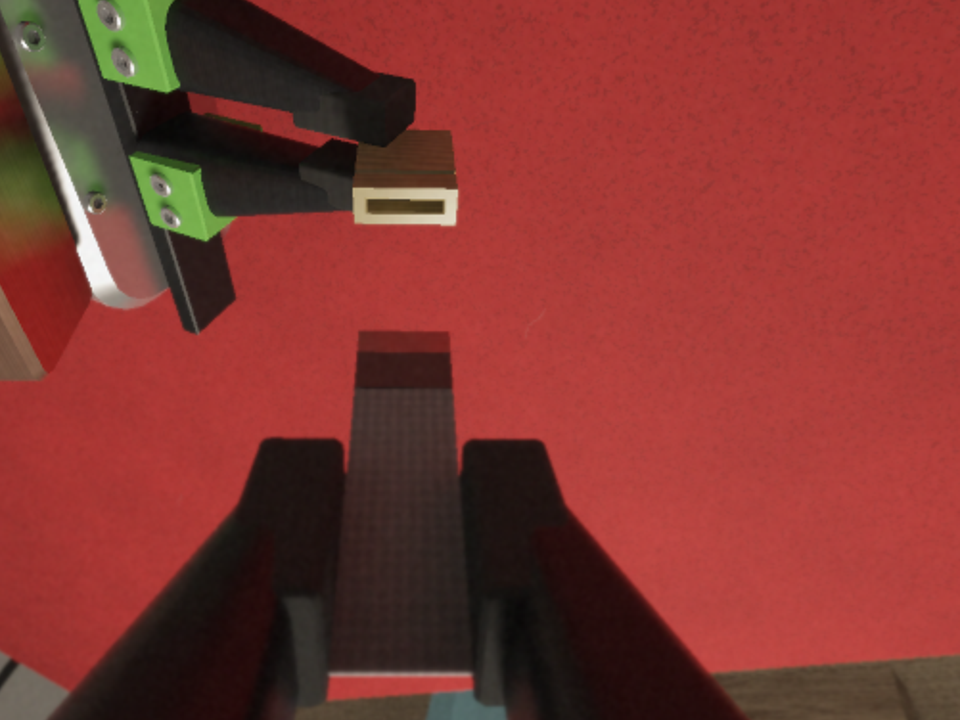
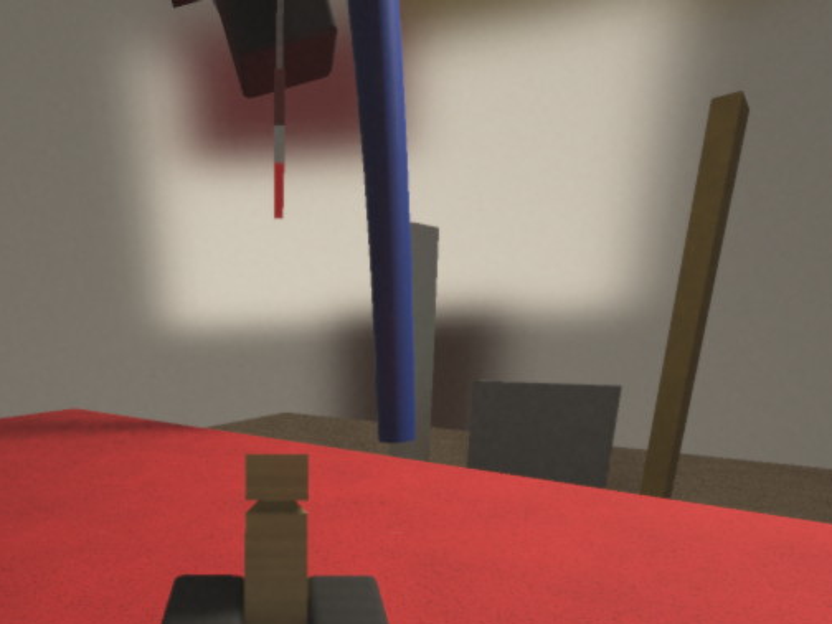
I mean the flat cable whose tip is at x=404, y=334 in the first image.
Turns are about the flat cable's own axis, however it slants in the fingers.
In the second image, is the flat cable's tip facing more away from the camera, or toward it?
Toward
